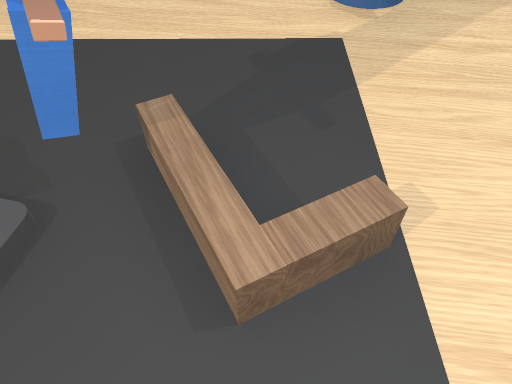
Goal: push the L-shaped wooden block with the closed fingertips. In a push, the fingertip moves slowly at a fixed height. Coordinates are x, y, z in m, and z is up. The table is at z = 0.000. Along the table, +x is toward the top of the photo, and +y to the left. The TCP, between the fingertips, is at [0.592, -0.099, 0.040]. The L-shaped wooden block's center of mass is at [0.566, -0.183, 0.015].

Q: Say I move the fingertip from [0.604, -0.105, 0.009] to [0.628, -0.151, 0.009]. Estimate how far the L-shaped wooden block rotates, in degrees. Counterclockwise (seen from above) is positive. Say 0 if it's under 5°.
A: -23
